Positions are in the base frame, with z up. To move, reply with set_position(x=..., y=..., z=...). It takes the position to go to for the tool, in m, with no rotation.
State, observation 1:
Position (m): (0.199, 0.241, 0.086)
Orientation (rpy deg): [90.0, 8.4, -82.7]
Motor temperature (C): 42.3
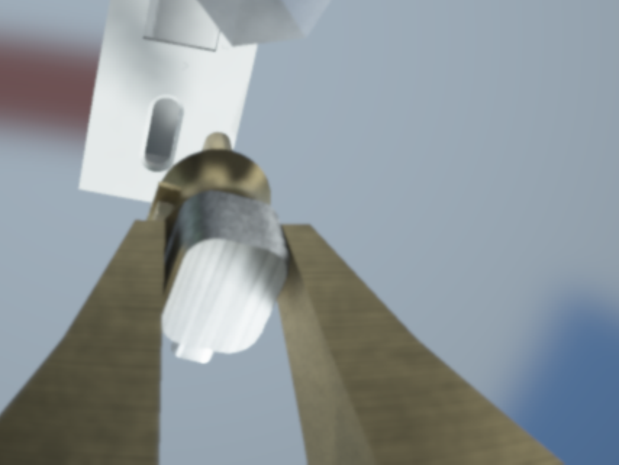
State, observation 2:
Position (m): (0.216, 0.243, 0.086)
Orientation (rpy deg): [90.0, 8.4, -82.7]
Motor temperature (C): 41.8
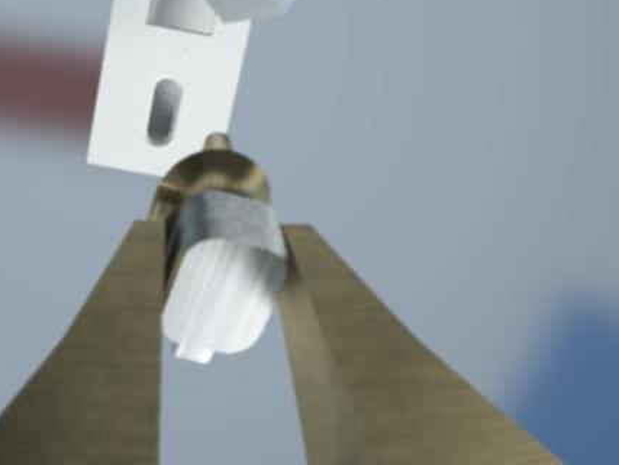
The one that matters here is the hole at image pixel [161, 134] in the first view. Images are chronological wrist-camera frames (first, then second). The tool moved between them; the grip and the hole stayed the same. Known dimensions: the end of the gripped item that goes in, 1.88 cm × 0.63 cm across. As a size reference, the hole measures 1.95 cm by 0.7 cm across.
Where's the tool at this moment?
(0.216, 0.243, 0.086)
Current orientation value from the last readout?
[90.0, 8.4, -82.7]
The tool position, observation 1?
(0.199, 0.241, 0.086)
